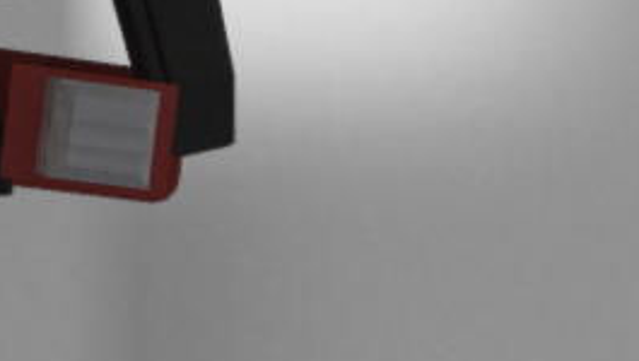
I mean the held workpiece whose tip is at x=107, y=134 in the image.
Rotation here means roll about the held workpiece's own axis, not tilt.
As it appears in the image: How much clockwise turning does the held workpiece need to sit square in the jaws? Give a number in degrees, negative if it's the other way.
-20
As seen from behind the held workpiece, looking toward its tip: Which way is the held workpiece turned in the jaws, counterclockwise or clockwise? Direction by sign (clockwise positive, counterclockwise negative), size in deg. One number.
-20
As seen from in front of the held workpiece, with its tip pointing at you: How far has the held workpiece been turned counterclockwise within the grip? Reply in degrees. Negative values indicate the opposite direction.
-20
